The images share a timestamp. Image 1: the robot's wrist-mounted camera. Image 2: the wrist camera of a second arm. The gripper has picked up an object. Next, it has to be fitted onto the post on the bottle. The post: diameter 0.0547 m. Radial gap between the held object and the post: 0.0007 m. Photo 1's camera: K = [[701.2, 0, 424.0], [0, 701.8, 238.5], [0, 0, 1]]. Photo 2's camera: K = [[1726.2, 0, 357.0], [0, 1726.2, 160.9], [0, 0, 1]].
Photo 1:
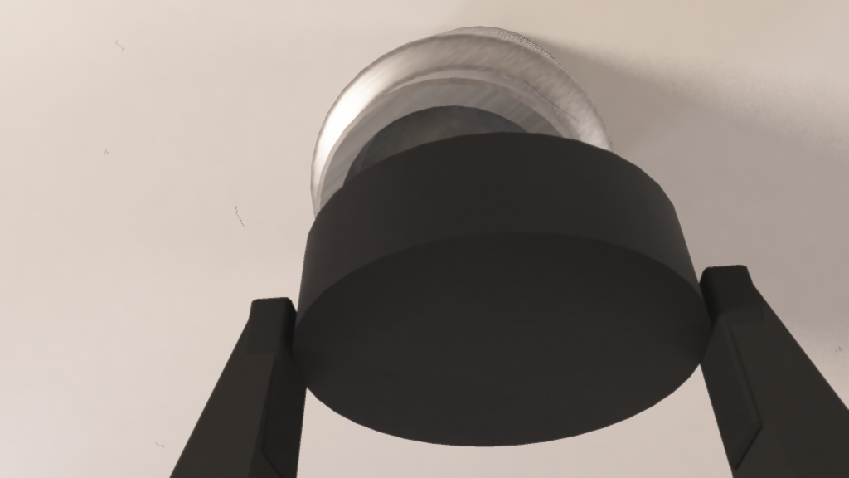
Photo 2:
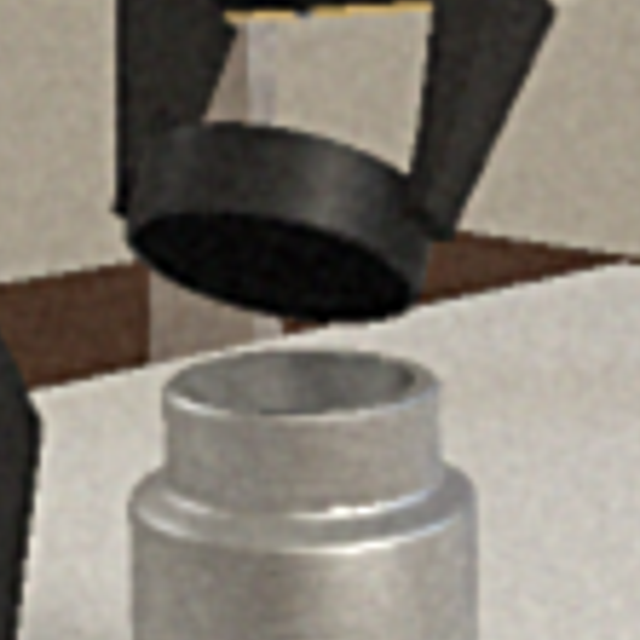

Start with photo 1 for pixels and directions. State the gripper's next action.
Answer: Swing the object's rear end 10 deg left and 32 deg to the near side, pivoting on its leading end. Move the object 7.9 mm left. Then slide it straight on.
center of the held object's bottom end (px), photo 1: [490, 269]
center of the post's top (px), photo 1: [452, 223]
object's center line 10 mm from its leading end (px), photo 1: [494, 321]
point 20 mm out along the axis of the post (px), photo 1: [443, 257]
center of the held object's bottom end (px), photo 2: [272, 269]
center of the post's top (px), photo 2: [301, 378]
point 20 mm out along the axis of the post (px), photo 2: [300, 278]
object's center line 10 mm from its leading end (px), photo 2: [282, 224]
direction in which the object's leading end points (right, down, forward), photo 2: [-0.19, 0.90, -0.40]
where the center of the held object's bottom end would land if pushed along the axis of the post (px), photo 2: [273, 372]
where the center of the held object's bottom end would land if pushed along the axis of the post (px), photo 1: [493, 232]

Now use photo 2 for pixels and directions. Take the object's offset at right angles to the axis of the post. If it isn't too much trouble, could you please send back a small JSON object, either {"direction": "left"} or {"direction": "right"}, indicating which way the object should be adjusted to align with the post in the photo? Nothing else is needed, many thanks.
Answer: {"direction": "right"}

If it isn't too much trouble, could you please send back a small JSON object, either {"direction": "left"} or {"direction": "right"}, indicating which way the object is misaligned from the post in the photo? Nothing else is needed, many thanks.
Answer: {"direction": "left"}
